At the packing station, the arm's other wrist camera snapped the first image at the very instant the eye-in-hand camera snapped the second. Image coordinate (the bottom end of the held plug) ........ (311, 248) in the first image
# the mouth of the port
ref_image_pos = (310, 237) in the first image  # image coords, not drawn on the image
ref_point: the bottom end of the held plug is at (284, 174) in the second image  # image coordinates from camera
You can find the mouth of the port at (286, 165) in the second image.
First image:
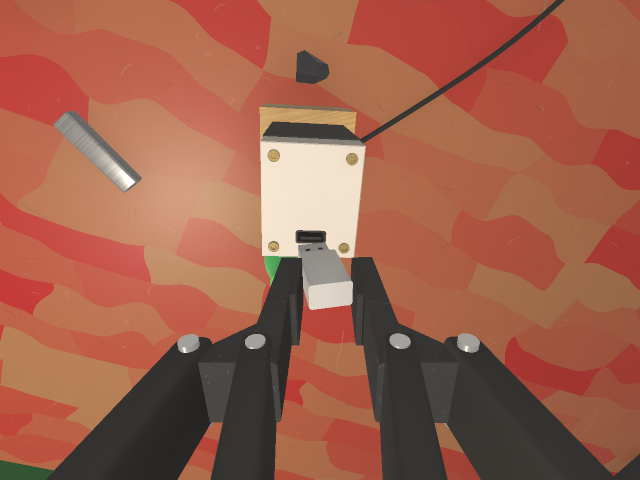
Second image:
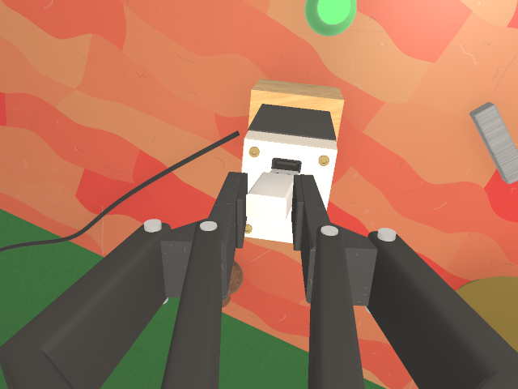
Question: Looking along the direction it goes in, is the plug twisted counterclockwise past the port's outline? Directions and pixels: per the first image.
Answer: Yes.

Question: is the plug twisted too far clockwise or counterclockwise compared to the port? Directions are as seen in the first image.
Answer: counterclockwise

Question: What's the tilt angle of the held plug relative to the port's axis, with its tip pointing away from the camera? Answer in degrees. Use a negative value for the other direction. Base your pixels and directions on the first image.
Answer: -1

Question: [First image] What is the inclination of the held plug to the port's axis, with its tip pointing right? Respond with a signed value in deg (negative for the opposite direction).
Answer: -8

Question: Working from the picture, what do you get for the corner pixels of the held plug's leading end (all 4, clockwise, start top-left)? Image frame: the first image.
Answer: (297, 244), (325, 242), (325, 251), (298, 254)

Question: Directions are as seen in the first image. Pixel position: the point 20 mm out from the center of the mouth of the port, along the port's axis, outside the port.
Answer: (312, 256)

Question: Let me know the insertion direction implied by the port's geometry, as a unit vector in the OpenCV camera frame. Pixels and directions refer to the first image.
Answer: [-0.06, -0.40, 0.91]

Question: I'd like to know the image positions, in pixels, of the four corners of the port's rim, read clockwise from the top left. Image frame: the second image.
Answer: (274, 159), (300, 162), (298, 172), (272, 168)

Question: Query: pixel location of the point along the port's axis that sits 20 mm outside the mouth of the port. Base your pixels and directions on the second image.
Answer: (284, 181)

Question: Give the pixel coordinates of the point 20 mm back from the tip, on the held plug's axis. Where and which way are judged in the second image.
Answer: (275, 190)

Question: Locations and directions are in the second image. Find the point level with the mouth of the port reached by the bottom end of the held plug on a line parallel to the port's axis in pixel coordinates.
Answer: (286, 165)

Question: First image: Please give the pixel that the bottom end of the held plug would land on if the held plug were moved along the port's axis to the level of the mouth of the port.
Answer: (310, 237)
